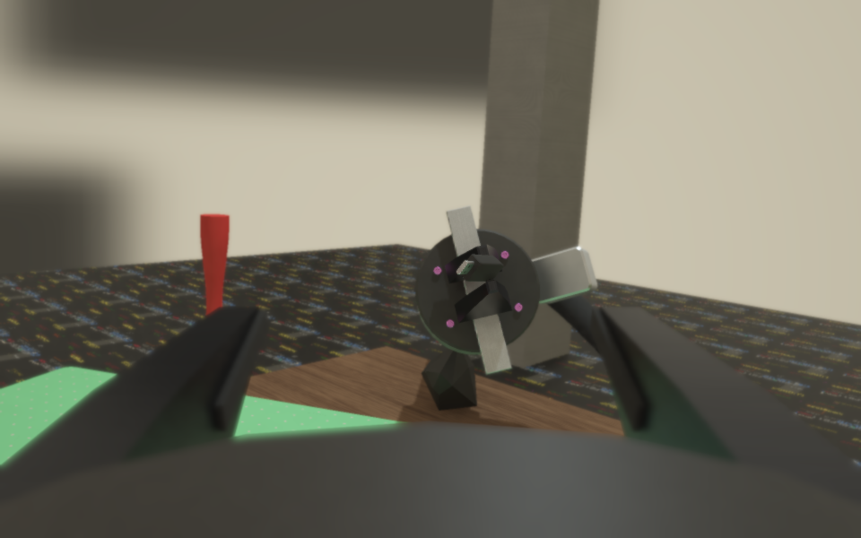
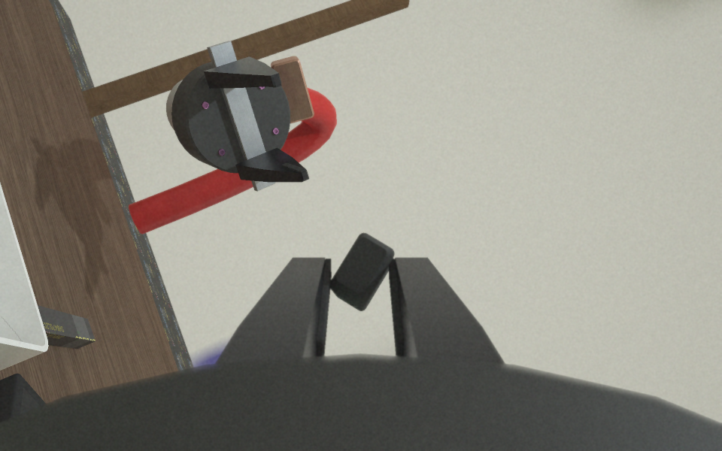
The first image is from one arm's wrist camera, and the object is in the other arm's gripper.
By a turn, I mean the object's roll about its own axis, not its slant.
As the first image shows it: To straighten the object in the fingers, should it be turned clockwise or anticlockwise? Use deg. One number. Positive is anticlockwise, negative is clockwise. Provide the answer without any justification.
-31
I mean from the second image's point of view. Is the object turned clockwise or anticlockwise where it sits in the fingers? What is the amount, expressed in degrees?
clockwise, 31°
